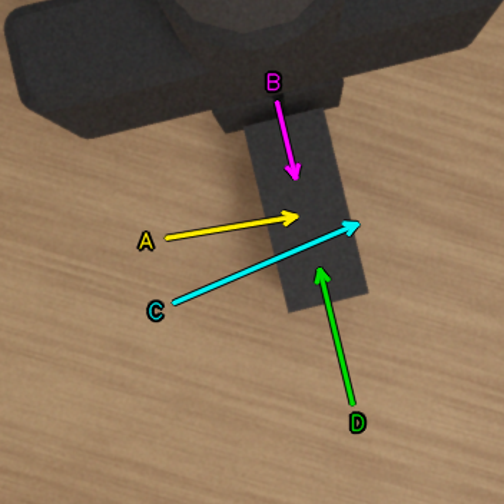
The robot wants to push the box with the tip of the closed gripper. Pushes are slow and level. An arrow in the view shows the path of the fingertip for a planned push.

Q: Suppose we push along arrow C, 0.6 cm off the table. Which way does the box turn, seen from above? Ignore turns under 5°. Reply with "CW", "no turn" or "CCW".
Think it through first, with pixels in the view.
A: The push goes from (174, 302) to (356, 224).
In the view, it goes mostly right.
The center of mass is at (306, 216).
The push's line passes below the center of mass.
Pushing right, below the center of mass, turns it counterclockwise.
Answer: CCW
